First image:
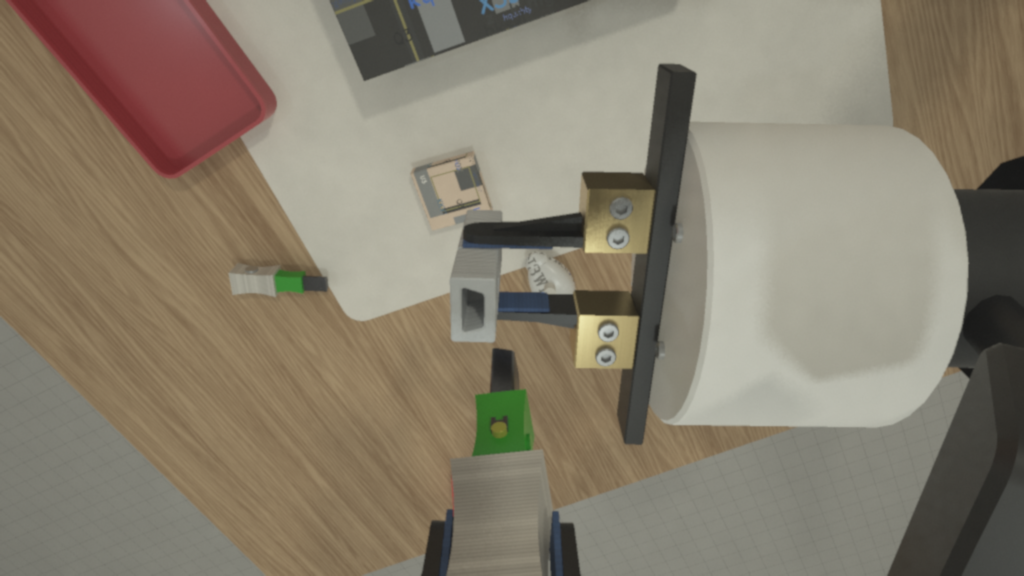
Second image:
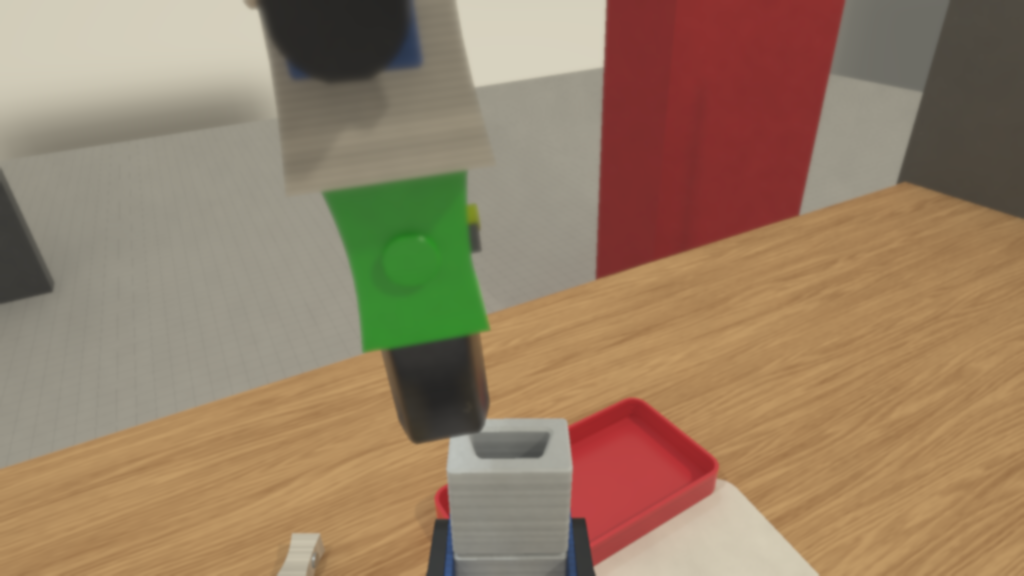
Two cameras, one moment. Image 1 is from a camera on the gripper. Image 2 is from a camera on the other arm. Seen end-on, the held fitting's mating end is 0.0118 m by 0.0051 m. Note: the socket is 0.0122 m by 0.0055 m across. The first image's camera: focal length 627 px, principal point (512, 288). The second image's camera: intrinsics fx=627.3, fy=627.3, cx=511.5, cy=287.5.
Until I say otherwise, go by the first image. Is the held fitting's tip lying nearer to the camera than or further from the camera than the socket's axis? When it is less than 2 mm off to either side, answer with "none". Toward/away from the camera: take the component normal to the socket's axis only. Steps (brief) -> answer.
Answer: The first image: tip at (506, 366), socket at (472, 311)
The second image: tip at (446, 424), socket at (509, 442)
Let g be the gap along the axis, d the offset away from the first image's camera, and s the offset to the right in the first image
s ≈ 9.2 mm
In the first image it looks 11.2 mm out along the axis: 0.49 g + 0.87 d - 0.05 s = 11.2
In the second image it looks 2.2 mm out along the axis: 0.72 g + 0.06 d - 0.69 s = 2.2
Solving: g = 11.3 mm, d = 7.0 mm
Answer: further
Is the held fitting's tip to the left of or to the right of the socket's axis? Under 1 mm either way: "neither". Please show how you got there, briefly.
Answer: Tip at (506, 366), socket at (472, 311)
Gap along the axis ≈ 11.4 mm
Pushed straight in, it lands at (507, 340)
Its miss has a component of 37.7 px to the right
Scale that way ≈ 4.09 px/mm
Offset = 37.7 / 4.09 = 9.2 mm
Answer: right
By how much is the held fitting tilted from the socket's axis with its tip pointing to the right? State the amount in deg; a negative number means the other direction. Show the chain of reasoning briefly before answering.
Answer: Tip at (506, 366)
50 mm back along its center line: (502, 558)
If it were straight, that would be at (497, 540)
The difference has a component of 7.0 px to the right
At about 6.19 px/mm, that's 7.0 / 6.19 = 1.1 mm
Its rear end leans asin(1.1 / 50) = 1° that way, so its tip points to the left
Answer: -1
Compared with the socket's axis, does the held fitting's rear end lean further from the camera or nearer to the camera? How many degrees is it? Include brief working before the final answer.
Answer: If it were straight, the held fitting would be seen about 34° from end-on
It's seen about 39° from end-on
Its rear end leans 39 - 34 = 5° further from the camera, so its tip points nearer to the camera
Answer: 5° further
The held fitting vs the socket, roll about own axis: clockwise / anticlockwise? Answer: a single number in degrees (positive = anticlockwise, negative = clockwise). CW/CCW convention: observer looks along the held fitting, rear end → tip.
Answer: 9
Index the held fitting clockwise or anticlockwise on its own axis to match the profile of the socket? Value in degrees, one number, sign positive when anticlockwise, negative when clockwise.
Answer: -9
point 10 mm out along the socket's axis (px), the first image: (469, 332)
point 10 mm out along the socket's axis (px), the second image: (509, 388)
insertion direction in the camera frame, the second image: [0.01, 0.86, 0.51]
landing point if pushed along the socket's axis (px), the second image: (451, 489)
